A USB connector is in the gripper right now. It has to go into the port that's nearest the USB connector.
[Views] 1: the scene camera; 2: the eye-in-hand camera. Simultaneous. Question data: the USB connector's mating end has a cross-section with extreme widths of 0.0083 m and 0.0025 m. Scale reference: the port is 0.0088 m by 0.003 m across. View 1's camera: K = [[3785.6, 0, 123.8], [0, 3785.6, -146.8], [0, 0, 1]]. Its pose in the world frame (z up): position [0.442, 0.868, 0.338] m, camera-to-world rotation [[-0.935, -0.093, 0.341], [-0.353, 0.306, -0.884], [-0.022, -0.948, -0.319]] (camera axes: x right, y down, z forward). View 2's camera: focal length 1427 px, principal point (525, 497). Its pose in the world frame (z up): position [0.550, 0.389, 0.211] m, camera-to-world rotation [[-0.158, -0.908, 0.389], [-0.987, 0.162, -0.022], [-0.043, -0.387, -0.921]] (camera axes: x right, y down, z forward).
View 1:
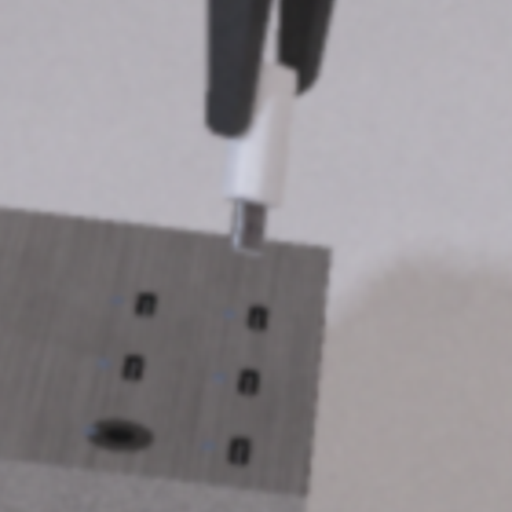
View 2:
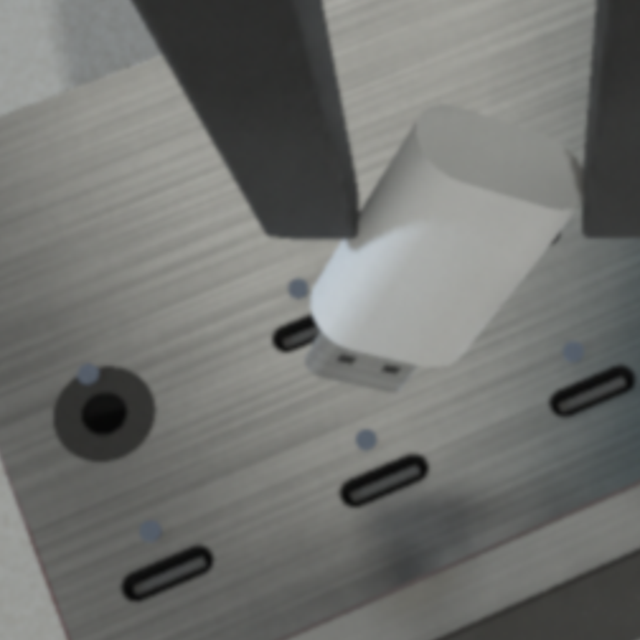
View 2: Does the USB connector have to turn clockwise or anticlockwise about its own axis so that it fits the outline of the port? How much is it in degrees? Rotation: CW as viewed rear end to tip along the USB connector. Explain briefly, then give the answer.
Across its tip, its midline runs from (303, 362) to (400, 384)
Matched to the port, that would run from (308, 381) to (396, 366)
So it's rolled about 24° clockwise
So: Anticlockwise, 24 degrees
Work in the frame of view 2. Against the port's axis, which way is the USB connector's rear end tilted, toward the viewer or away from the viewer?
Away
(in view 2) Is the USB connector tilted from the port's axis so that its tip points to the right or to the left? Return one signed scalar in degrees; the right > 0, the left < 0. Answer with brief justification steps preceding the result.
Tip at (353, 373)
20 mm back along its center line: (459, 221)
If it were straight, that would be at (319, 260)
The difference has a component of 147.4 px to the right
At about 14.87 px/mm, that's 147.4 / 14.87 = 9.9 mm
Its rear end leans asin(9.9 / 20) = 30° that way, so its tip points to the left
So: -30
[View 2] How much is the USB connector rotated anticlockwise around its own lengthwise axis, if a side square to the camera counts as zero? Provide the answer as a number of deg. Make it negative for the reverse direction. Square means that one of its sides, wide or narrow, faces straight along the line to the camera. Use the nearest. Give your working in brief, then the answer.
Across its tip, its midline runs from (303, 362) to (400, 384)
Square to the camera, that would run from (310, 343) to (395, 403)
So it's rolled about 28° anticlockwise
So: 28
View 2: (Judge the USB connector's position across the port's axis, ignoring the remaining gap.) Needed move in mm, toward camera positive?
2.6 mm
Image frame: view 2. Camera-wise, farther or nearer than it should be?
Farther
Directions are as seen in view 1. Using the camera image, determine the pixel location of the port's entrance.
(248, 382)
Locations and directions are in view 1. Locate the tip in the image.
(245, 251)
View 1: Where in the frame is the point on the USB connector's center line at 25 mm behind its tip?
(265, 79)
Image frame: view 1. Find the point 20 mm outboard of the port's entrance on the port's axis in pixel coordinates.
(263, 257)
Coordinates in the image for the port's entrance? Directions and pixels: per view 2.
(384, 480)
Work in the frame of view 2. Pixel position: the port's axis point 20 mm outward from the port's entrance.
(361, 404)
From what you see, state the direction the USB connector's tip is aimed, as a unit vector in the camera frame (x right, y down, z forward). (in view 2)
[-0.46, 0.46, 0.76]
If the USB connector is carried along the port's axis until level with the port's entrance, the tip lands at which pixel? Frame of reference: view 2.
(377, 455)
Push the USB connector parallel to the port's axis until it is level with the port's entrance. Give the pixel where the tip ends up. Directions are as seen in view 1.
(231, 378)
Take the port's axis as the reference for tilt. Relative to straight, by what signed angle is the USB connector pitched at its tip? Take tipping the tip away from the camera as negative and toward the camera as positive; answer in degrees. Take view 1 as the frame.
+30°
